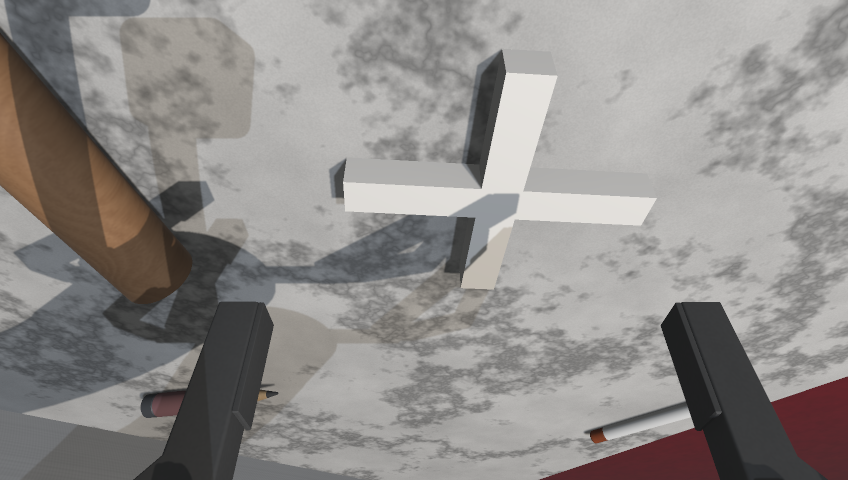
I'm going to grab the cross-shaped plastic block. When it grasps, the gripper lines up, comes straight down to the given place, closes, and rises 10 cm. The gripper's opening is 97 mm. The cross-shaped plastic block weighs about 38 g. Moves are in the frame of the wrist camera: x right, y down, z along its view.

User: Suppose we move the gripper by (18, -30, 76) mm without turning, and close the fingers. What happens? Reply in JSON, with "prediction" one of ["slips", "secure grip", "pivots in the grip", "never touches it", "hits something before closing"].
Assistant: {"prediction": "hits something before closing"}
